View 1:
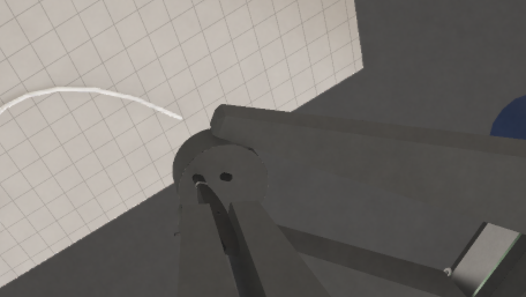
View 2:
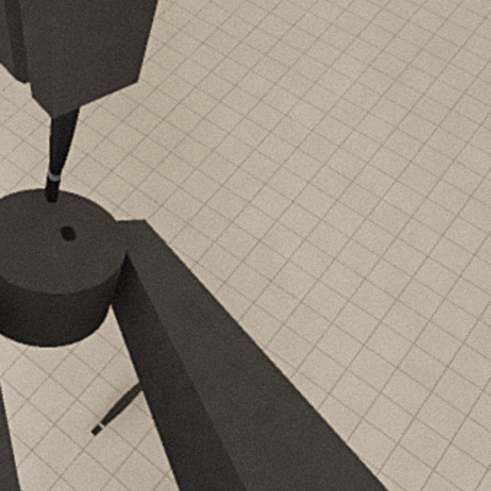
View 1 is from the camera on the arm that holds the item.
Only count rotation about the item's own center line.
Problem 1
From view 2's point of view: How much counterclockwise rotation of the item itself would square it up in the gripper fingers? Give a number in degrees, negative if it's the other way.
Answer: 14

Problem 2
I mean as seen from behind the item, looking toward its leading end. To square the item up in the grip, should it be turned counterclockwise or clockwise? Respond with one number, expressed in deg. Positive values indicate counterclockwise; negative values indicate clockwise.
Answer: 14
